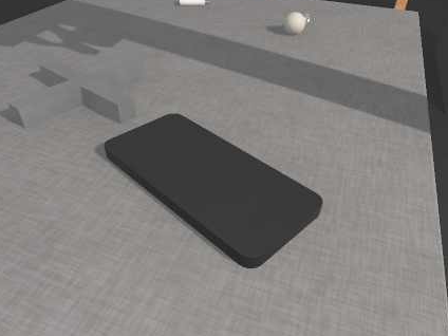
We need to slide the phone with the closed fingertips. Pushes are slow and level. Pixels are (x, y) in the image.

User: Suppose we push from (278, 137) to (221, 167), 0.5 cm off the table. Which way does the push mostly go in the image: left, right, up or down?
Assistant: left

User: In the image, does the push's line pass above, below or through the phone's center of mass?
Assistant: Through it

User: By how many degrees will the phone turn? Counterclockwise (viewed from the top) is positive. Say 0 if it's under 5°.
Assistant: 0
